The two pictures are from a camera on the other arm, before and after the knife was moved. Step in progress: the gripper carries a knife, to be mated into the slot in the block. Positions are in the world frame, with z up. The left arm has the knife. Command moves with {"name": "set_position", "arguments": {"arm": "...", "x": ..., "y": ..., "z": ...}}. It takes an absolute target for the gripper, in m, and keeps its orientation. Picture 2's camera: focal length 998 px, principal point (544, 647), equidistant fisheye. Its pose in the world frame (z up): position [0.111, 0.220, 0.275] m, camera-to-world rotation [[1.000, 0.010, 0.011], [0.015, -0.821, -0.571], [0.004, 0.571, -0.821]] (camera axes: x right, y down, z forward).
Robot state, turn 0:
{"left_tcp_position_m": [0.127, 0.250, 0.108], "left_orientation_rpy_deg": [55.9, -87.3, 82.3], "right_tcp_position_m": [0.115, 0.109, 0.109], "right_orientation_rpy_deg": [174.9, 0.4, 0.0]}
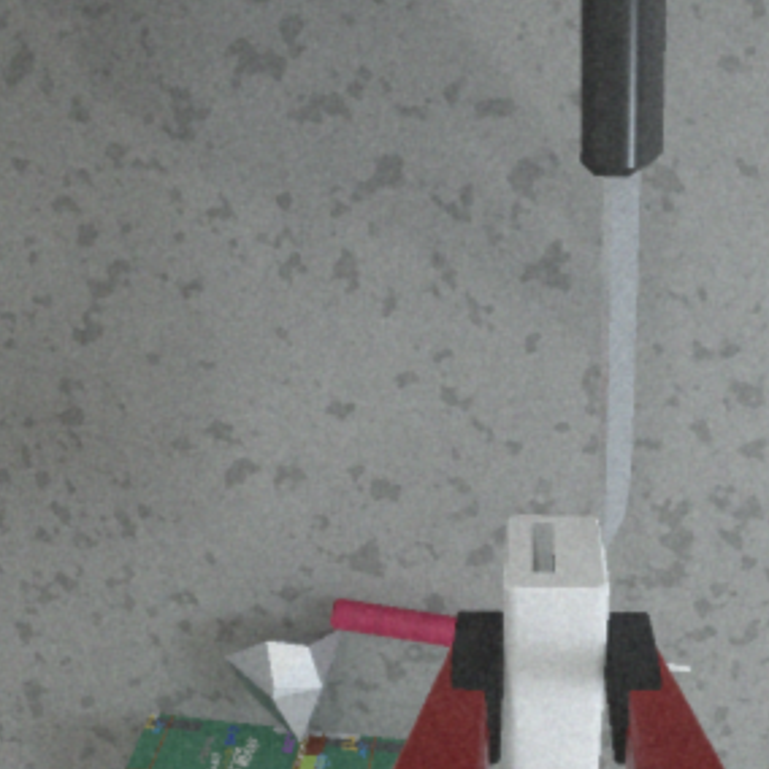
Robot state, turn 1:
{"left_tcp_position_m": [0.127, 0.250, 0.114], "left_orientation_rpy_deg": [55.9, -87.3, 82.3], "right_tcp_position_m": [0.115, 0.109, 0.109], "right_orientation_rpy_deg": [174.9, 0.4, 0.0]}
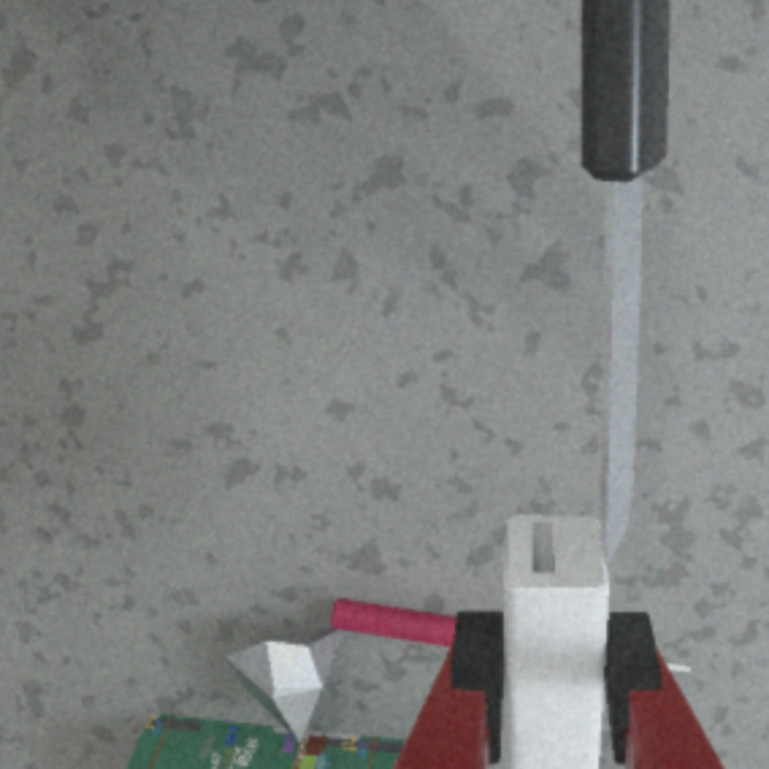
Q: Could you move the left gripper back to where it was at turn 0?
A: {"name": "set_position", "arguments": {"arm": "left", "x": 0.127, "y": 0.250, "z": 0.108}}
